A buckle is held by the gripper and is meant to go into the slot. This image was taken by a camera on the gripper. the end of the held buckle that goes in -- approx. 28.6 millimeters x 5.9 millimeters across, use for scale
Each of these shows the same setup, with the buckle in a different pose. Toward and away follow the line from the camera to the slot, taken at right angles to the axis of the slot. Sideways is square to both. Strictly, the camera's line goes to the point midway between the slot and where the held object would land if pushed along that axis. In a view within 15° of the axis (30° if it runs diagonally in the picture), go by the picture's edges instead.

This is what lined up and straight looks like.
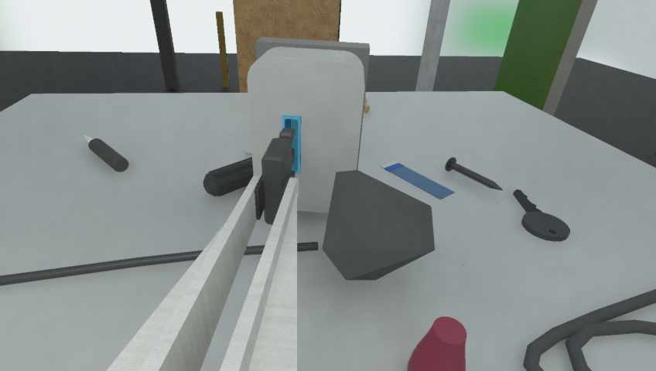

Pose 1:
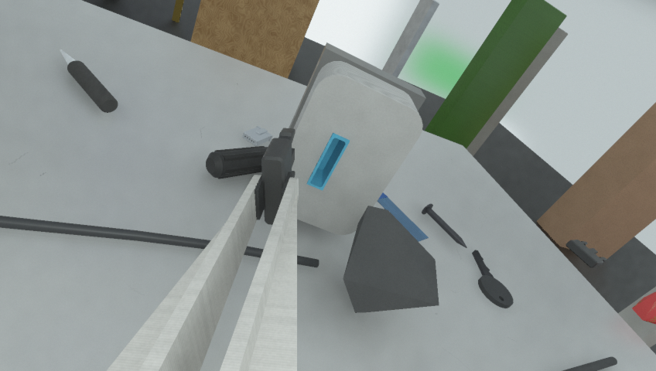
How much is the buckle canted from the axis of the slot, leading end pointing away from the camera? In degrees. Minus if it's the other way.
0.9
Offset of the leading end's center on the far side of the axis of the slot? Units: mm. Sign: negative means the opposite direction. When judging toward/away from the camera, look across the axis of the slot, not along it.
-4
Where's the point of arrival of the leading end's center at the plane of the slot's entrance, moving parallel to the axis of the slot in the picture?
(289, 150)

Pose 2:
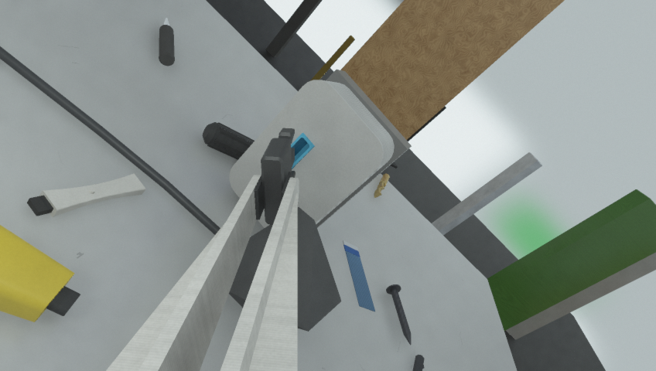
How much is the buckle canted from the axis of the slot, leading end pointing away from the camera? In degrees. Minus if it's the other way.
11.2
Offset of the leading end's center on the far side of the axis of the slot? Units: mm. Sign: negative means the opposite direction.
-7
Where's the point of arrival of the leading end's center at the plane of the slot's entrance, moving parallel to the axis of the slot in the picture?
(297, 150)

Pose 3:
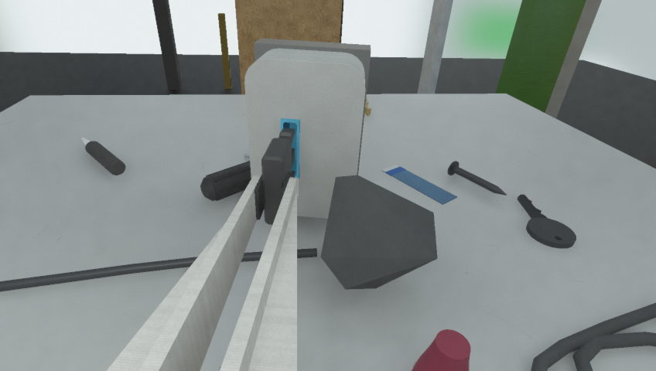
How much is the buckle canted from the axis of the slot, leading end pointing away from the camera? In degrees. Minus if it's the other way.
-0.1
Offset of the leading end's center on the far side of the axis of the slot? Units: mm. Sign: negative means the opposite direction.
0
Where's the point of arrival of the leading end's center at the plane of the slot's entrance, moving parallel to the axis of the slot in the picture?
(289, 150)
